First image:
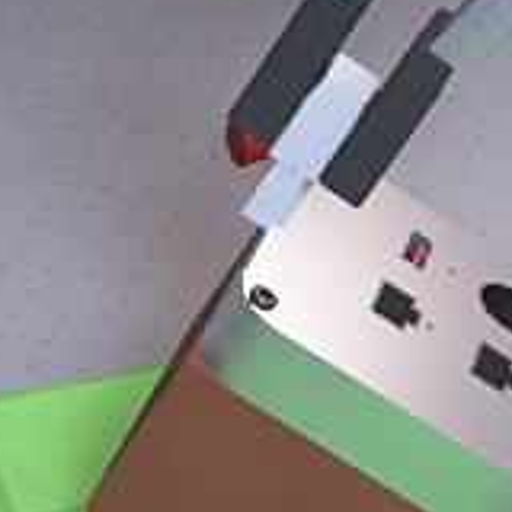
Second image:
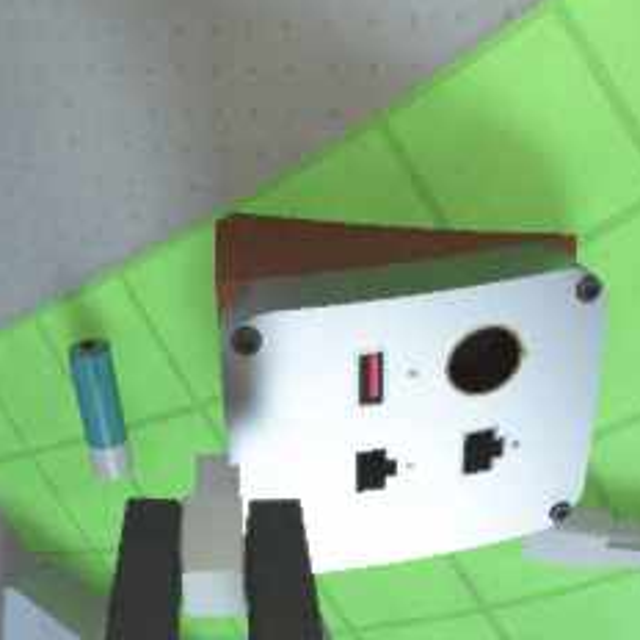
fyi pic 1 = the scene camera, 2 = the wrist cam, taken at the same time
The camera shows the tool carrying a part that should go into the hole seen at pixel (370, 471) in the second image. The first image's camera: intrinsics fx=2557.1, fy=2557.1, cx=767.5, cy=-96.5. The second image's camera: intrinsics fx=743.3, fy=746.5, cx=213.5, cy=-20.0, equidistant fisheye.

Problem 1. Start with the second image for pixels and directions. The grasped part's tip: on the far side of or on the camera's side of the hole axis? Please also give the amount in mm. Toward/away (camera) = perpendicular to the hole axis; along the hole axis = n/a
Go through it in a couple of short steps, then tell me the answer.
The second image: leading end at [213, 474], hole at [370, 471]
The first image: leading end at [262, 210], hole at [393, 305]
Let g be the gap along the axis, d the offset away from the second image's camera, and s the offset to the right in the second image
s ≈ -32.3 mm
In the second image it looks -8.5 mm out along the axis: 0.64 g + 0.76 d + 0.12 s = -8.5
In the first image it looks 0.2 mm out along the axis: 0.86 g - 0.5 d + 0.1 s = 0.2
Solving: g = 0.3 mm, d = -6.3 mm
Final answer: 6.3 mm to the camera's side
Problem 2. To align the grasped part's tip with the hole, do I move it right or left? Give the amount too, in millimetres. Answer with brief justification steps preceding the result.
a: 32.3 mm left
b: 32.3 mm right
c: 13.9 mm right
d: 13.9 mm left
Leading end at [213, 474], hole at [370, 471]
Gap along the axis ≈ 0.2 mm
Pushed straight in, it lands at [213, 473]
Its miss has a component of 155.4 px left
Scale that way ≈ 4.81 px/mm
Offset = 155.4 / 4.81 = 32.3 mm
Final answer: b
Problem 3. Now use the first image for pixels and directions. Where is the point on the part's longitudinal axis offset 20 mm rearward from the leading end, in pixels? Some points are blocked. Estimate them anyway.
[311, 138]
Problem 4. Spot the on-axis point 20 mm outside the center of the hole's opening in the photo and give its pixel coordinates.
[444, 234]
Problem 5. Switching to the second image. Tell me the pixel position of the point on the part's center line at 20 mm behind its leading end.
[213, 535]
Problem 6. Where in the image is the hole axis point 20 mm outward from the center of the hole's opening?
[389, 529]
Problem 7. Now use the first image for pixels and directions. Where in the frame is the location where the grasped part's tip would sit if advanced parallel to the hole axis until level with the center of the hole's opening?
[261, 210]
